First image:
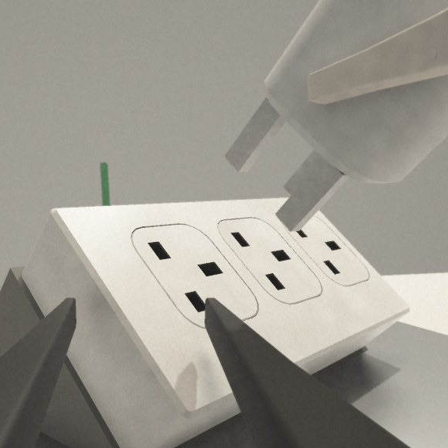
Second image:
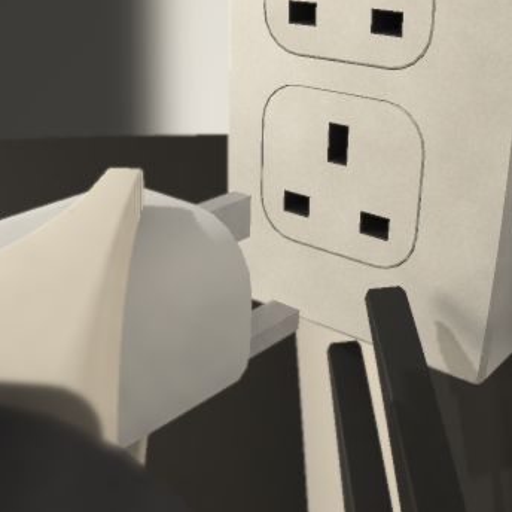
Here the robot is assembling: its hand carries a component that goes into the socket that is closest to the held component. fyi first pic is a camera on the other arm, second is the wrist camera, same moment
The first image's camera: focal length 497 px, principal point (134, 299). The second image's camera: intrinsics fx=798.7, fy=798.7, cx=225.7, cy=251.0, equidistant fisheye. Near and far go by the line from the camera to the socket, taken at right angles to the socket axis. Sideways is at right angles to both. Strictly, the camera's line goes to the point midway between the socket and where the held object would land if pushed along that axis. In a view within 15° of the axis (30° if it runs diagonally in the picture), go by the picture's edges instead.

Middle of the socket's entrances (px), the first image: (196, 271)
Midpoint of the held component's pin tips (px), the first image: (279, 193)
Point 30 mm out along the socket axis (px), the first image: (250, 205)
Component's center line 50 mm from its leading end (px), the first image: (432, 11)
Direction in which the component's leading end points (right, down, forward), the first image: [-0.45, 0.62, 0.64]
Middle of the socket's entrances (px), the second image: (336, 175)
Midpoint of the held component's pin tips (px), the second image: (243, 250)
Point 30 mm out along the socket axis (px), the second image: (253, 208)
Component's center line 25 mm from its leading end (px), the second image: (146, 293)
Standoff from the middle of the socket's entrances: 40.7 mm
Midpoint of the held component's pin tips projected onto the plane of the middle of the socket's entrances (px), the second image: (359, 198)
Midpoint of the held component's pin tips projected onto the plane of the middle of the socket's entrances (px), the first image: (199, 288)

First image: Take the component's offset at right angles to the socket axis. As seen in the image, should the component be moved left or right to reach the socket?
Left

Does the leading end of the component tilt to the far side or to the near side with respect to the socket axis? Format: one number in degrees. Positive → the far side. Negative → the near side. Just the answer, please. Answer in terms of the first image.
0

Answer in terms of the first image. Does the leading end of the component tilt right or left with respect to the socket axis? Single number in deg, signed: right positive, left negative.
0

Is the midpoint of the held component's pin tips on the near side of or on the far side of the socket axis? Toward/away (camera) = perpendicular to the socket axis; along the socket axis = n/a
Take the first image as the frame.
Near side
